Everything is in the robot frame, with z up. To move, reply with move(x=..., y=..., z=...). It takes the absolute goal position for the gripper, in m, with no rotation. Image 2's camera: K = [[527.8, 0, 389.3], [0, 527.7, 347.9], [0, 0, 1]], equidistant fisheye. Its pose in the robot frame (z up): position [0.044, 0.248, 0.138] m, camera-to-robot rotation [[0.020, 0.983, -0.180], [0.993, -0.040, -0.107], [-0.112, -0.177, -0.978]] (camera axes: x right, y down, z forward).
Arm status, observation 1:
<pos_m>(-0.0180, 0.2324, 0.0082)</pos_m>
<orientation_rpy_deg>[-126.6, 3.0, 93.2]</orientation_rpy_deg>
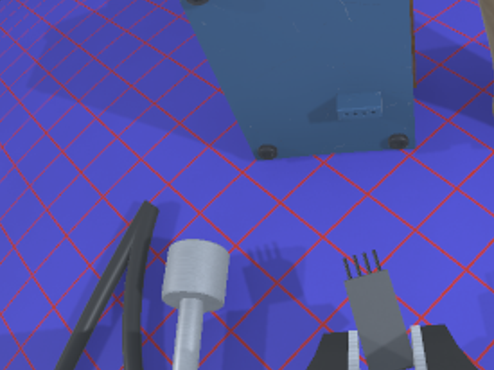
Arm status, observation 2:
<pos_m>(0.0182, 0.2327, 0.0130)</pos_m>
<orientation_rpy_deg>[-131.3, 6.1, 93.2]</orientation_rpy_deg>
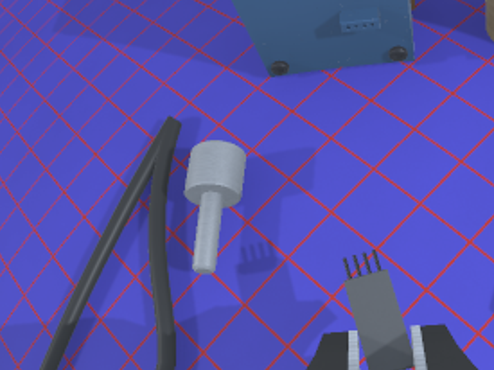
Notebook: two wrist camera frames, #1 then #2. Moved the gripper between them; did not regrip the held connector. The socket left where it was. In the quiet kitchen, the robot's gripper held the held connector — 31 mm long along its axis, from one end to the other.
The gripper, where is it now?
(0.0182, 0.2327, 0.0130)
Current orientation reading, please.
[-131.3, 6.1, 93.2]
